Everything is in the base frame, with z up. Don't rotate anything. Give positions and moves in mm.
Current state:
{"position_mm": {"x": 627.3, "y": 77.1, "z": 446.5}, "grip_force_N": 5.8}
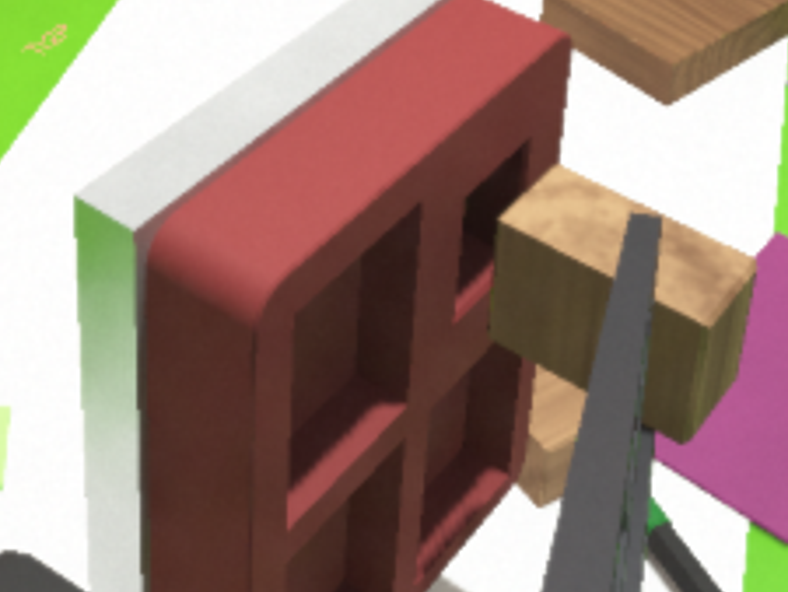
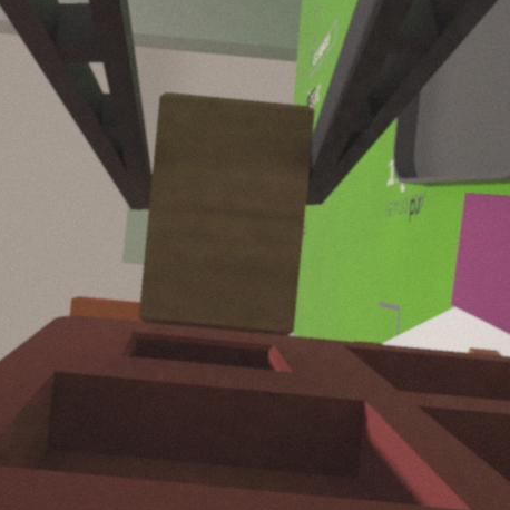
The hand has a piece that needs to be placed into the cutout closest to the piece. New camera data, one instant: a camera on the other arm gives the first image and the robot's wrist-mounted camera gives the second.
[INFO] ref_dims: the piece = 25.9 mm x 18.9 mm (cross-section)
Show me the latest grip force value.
5.8 N
